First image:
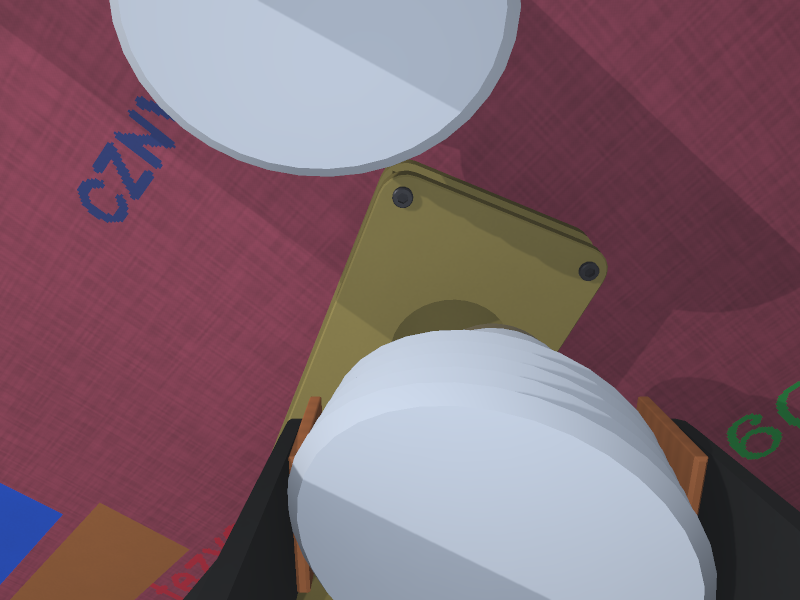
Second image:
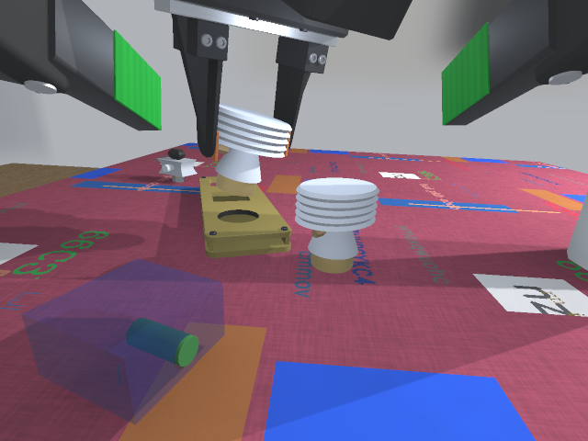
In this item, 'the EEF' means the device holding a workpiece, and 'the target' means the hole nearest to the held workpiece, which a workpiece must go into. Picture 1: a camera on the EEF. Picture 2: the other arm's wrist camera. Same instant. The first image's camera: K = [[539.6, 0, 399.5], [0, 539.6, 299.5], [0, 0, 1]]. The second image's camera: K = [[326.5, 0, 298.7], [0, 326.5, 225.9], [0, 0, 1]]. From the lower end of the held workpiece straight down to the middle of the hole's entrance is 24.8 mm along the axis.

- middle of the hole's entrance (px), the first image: (450, 352)
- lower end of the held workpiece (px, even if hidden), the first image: (493, 381)
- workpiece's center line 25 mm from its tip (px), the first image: (492, 441)
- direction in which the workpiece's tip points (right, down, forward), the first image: [0.17, -0.29, 0.94]
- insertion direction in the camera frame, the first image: [0.00, -0.47, 0.88]
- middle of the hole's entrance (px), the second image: (238, 215)
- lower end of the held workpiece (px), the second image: (235, 188)
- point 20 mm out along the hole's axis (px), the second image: (237, 191)
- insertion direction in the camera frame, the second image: [-0.05, 0.94, 0.35]
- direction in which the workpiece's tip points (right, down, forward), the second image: [-0.30, 0.88, 0.37]
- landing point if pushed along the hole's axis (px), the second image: (235, 220)
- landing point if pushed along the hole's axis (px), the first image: (479, 325)

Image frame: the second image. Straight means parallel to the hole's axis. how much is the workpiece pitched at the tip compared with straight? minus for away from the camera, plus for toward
-5°

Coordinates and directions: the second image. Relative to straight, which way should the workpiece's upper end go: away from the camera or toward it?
Its upper end should go away from the camera.

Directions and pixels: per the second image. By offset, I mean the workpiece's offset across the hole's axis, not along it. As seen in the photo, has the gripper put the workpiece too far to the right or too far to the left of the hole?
It has put it too far to the left.

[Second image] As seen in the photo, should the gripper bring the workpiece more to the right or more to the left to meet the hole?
It should bring it more to the right.

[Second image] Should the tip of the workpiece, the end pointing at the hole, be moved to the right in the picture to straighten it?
Yes

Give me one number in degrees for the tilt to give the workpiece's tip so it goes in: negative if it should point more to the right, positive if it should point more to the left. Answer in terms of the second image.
-14°

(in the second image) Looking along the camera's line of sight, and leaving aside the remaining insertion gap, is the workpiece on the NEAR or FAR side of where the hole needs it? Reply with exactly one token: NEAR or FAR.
NEAR
